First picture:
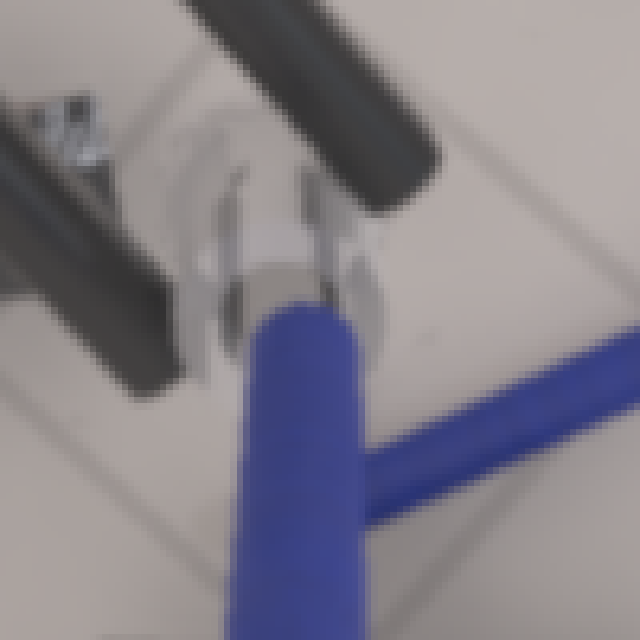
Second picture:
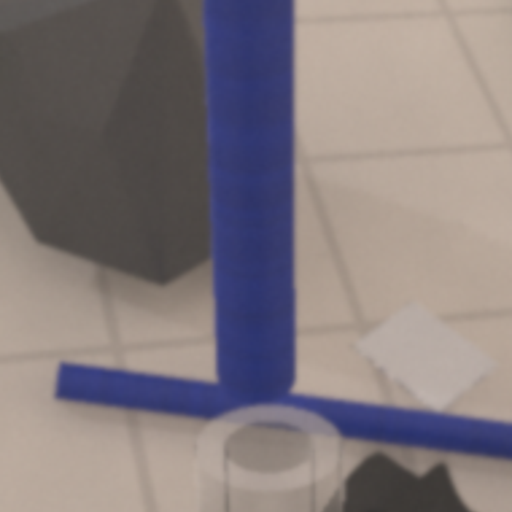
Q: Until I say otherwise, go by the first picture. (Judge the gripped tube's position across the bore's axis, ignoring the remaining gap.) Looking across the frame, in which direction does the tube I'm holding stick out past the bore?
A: To the right.
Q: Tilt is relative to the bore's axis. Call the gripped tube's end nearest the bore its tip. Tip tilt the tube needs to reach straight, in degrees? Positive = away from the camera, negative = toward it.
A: -3°
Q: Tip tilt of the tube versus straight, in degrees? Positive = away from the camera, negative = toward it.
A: +3°
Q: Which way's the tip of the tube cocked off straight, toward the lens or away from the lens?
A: Away
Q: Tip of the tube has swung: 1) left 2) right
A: 2
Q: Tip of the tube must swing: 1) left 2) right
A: 1
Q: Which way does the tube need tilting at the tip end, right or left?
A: Left
